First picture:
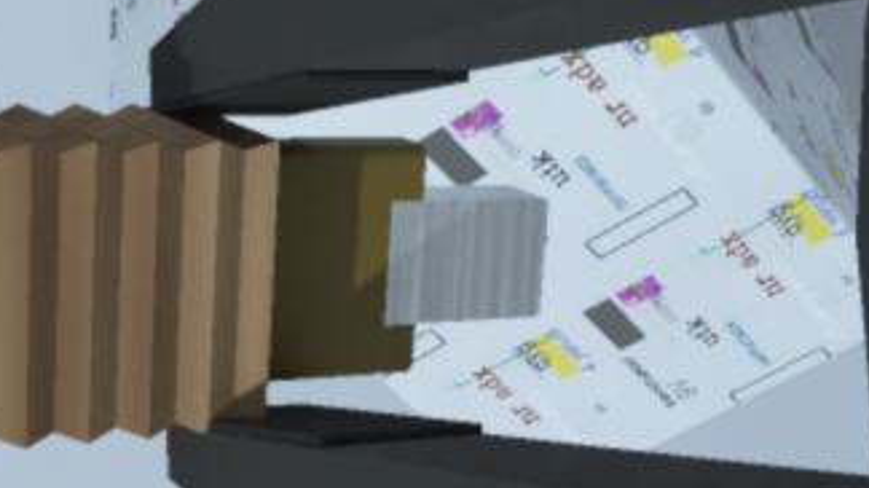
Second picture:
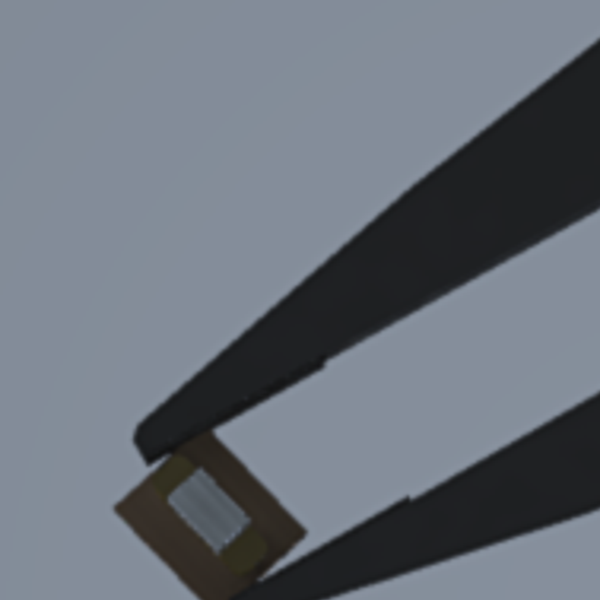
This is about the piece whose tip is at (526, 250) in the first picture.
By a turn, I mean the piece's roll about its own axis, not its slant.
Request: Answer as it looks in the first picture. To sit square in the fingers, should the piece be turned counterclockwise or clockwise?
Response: Counterclockwise
